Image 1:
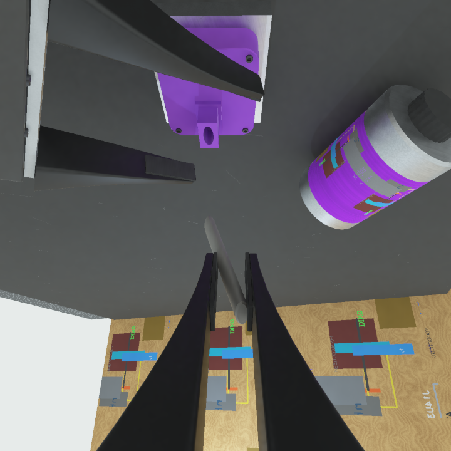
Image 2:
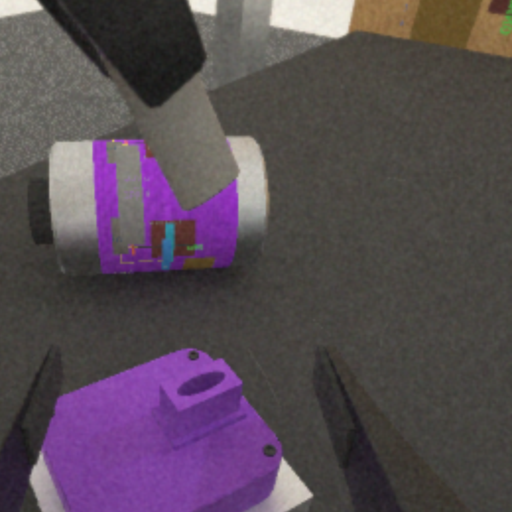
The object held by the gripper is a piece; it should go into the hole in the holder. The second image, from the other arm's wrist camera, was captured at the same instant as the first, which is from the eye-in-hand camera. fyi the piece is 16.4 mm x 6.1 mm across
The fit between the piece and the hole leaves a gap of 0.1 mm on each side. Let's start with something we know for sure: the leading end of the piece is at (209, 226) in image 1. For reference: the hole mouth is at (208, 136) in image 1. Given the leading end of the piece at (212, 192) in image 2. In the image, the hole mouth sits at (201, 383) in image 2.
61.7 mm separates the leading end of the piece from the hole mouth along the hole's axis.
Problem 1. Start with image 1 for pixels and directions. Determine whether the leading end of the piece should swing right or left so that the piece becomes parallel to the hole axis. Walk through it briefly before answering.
Leading end at (209, 226)
50 mm back along its center line: (237, 300)
If it were straight, that would be at (206, 322)
The difference has a component of 28.3 px right
At about 2.23 px/mm, that's 28.3 / 2.23 = 12.7 mm
Its back end leans asin(12.7 / 50) = 15° that way, so its leading end points left
So: right
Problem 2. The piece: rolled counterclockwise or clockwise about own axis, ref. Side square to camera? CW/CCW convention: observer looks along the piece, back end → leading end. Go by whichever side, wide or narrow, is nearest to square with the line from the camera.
clockwise
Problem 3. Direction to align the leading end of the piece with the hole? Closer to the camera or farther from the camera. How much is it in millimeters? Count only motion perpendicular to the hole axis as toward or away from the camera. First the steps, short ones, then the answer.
Image 1: leading end at (209, 226), hole at (208, 136)
Image 2: leading end at (212, 192), hole at (201, 383)
Let g be the gap along the axis, d the offset away from image 1's camera, and s the offset to the right in image 1
s ≈ 2.8 mm
In image 1 it looks 46.8 mm out along the axis: 0.75 g + 0.66 d - 0.01 s = 46.8
In image 2 it looks -0.7 mm across the axis (right is positive): 0.87 d - 0.5 s = -0.7
Solving: g = 61.7 mm, d = 0.8 mm
So: 0.8 mm closer
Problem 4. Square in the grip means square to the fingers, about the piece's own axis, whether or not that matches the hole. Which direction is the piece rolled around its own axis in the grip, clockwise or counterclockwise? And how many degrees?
3 degrees counterclockwise
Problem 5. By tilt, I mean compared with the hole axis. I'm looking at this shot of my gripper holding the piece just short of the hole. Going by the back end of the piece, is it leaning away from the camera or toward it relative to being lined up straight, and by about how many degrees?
Toward the camera, 24°
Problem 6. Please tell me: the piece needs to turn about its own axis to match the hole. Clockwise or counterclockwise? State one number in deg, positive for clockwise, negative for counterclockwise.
0
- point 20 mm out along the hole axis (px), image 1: (207, 162)
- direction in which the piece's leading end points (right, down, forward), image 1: [-0.27, -0.63, 0.73]
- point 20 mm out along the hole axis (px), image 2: (205, 335)
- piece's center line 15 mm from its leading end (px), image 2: (183, 132)
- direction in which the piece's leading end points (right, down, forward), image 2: [0.44, 0.73, 0.53]
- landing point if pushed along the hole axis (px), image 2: (199, 375)
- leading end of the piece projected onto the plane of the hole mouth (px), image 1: (213, 137)
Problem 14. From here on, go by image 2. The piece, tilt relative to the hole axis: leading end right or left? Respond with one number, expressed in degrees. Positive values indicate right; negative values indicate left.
28
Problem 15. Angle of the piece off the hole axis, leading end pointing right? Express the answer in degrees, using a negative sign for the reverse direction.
28
